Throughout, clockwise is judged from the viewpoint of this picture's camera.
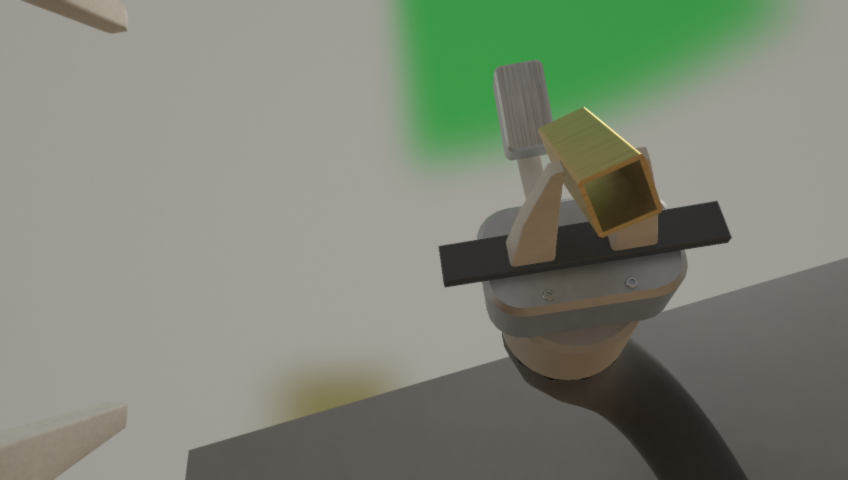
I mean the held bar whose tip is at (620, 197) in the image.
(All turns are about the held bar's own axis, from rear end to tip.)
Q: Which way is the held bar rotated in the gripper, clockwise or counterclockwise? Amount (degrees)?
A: 16° counterclockwise
